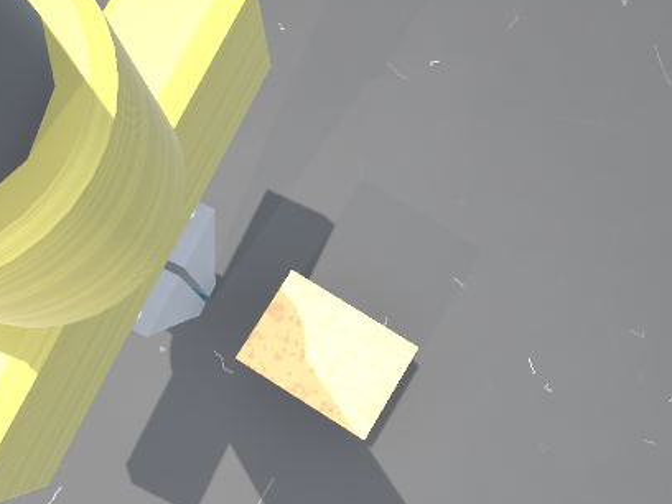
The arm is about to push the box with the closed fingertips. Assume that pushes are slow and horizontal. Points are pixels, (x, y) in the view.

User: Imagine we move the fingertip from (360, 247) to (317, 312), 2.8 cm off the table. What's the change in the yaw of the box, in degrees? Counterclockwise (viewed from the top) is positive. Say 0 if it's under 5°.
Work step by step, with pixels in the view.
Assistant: In the view, it goes mostly down.
The center of mass is at (327, 355).
The push's line passes left of the center of mass.
Pushing down, left of the center of mass, turns it counterclockwise.
Answer: 18
